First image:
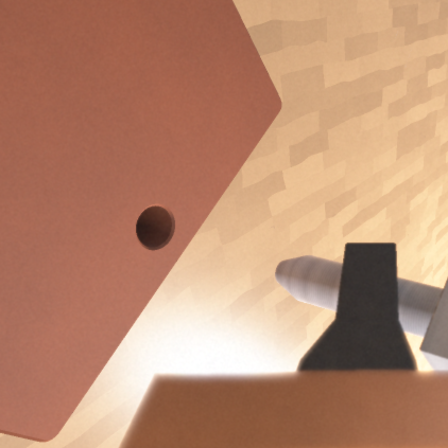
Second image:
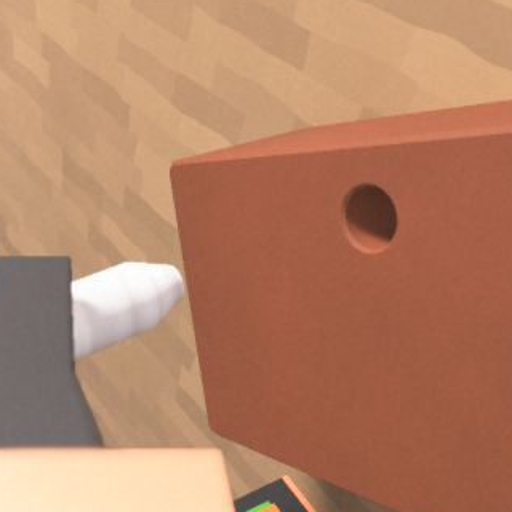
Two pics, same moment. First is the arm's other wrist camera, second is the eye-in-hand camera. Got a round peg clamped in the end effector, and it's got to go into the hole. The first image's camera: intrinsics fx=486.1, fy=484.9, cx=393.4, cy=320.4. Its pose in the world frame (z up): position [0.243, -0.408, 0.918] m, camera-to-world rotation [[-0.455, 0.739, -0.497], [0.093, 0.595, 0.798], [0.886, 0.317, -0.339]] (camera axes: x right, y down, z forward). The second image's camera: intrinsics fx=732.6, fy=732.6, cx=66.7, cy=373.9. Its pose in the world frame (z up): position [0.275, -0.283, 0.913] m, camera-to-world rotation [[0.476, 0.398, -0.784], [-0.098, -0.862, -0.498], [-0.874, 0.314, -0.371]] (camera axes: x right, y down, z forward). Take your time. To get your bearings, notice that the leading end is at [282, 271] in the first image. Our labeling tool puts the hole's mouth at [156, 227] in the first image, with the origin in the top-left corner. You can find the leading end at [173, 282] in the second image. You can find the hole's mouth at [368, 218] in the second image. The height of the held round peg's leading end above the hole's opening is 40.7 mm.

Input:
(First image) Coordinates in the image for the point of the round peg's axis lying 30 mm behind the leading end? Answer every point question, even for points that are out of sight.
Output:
[398, 303]
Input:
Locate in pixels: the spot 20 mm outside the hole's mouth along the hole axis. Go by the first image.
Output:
[214, 247]
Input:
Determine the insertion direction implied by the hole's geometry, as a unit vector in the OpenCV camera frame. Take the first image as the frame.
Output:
[-0.89, -0.32, 0.34]
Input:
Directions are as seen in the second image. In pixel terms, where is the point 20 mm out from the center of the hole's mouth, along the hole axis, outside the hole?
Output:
[278, 248]
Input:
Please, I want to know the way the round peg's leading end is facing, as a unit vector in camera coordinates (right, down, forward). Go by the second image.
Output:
[0.88, -0.36, 0.32]
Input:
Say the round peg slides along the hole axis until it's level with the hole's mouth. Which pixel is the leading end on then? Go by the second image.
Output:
[368, 219]
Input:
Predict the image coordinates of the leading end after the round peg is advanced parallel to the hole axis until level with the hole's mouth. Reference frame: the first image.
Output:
[155, 227]
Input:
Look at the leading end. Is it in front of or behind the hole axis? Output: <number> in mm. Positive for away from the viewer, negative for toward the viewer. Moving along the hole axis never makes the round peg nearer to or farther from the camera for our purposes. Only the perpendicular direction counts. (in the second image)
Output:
0
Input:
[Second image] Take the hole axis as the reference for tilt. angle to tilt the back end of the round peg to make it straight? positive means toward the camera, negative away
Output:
+3°
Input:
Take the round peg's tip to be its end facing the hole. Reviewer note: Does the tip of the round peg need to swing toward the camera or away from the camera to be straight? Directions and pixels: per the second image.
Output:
The tip needs to swing 3° away from the camera.
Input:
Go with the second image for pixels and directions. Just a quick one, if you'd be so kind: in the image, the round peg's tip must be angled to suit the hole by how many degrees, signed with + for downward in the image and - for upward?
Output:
+3°
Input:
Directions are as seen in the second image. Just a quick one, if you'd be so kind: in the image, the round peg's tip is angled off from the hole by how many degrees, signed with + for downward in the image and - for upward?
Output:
-3°
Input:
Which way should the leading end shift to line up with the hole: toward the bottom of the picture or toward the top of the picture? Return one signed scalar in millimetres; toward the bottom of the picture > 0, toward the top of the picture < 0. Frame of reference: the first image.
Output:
0
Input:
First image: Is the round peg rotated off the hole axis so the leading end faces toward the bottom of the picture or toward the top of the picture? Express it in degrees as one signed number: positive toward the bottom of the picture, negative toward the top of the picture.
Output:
3
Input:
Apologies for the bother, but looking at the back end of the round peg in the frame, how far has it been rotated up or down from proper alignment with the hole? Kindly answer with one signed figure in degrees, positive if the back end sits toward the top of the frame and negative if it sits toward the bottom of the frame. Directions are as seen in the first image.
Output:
+3°
